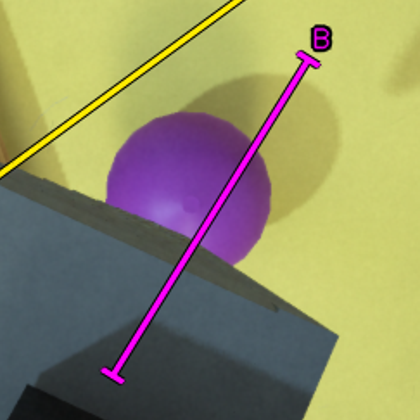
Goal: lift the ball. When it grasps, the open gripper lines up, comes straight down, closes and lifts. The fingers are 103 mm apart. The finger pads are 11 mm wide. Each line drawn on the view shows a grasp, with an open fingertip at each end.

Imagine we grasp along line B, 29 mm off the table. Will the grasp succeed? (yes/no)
yes
